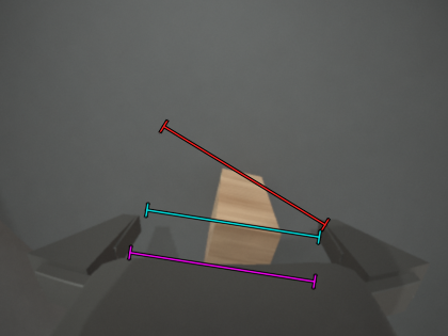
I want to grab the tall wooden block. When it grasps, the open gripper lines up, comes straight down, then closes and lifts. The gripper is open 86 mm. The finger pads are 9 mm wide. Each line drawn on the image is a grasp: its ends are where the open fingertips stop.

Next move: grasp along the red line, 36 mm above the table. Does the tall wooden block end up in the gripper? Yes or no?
No
